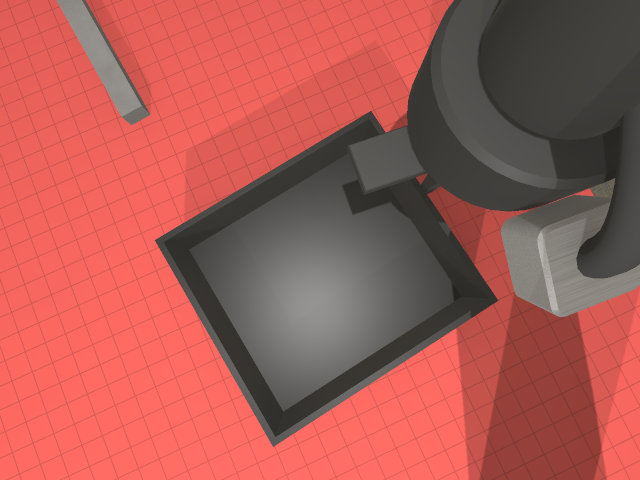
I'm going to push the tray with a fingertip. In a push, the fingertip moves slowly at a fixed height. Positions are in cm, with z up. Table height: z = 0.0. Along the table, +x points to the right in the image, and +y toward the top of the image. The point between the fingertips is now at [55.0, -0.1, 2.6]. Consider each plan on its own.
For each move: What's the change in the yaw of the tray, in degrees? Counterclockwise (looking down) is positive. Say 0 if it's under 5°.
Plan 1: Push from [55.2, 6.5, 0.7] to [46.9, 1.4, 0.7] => 21
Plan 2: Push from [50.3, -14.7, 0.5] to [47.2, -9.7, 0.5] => -14
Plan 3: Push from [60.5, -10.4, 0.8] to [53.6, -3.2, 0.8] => 26
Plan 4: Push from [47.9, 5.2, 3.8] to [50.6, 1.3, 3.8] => -11
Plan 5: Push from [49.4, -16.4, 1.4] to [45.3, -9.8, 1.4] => -20
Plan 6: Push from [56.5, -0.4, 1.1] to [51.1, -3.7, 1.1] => 0
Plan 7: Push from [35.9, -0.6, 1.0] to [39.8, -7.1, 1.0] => 18
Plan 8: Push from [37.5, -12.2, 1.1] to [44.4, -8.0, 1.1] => 0
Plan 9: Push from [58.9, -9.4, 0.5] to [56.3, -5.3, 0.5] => 14
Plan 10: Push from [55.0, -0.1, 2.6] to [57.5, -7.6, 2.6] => -8
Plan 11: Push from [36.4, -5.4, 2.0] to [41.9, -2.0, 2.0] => -19
